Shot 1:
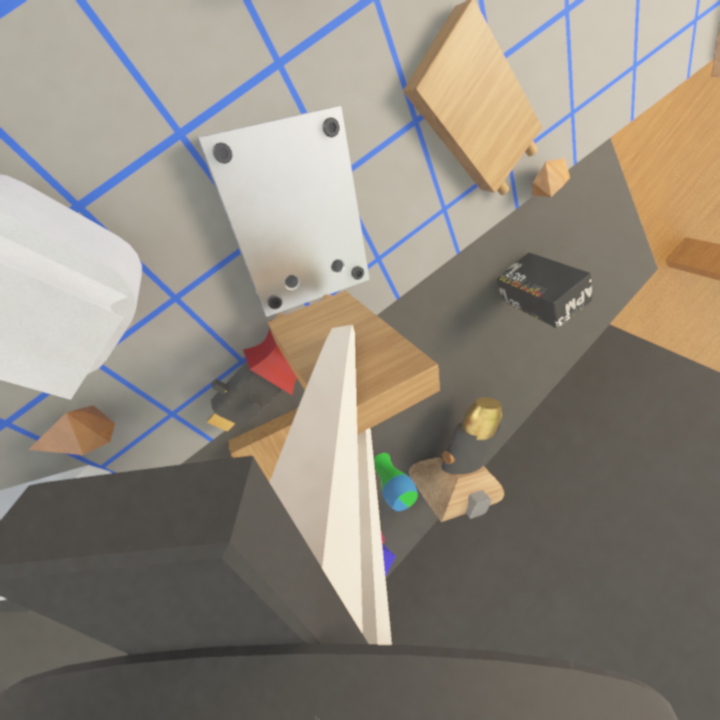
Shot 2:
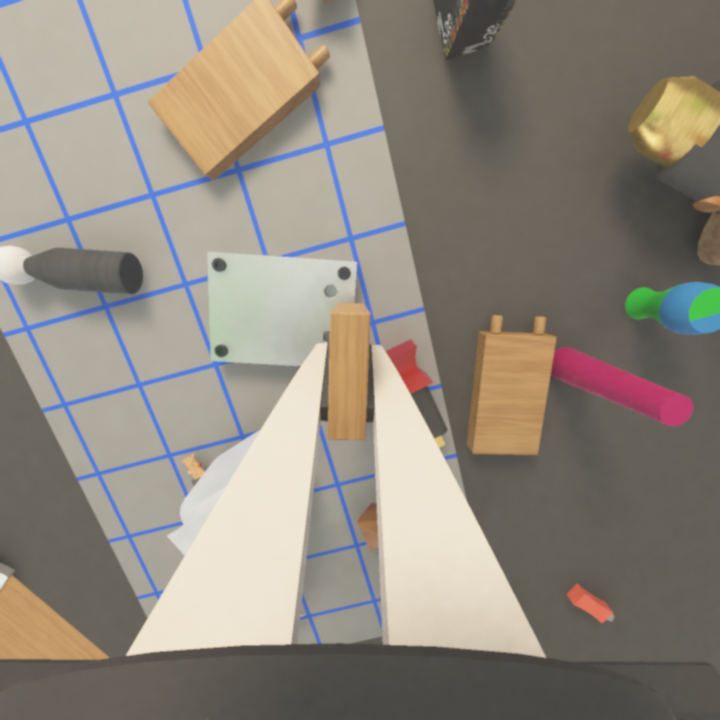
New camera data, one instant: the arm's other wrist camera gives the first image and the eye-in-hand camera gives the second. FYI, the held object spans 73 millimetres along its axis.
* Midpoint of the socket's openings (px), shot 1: (315, 274)
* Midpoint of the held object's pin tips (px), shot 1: (303, 308)
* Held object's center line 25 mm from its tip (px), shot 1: (325, 332)
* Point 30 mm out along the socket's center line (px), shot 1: (340, 298)
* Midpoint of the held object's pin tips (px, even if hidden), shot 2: (349, 340)
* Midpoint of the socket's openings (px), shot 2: (329, 314)
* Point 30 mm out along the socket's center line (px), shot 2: (324, 322)
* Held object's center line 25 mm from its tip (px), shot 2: (349, 349)
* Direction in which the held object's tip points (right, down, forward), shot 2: [-0.02, -0.20, 0.98]
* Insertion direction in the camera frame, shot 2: [-0.02, -0.23, 0.97]
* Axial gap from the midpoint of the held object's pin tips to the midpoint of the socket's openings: 6.9 mm
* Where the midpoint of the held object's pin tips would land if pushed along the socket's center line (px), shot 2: (349, 337)
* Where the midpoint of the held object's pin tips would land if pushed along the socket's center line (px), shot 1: (299, 302)

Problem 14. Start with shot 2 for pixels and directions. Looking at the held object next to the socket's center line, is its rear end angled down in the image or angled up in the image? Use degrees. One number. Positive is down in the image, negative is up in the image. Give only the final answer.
-2

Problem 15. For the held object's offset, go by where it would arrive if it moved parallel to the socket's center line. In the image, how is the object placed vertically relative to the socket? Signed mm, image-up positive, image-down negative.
-11.1 mm

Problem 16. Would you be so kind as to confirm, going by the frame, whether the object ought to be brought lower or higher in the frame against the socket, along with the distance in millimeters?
Higher, 11.1 mm

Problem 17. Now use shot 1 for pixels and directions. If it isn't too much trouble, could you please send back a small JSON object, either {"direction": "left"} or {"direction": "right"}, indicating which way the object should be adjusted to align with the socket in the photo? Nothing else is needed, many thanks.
{"direction": "right"}

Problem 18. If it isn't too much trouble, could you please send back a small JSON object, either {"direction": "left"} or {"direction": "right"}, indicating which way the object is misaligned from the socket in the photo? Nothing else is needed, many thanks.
{"direction": "left"}
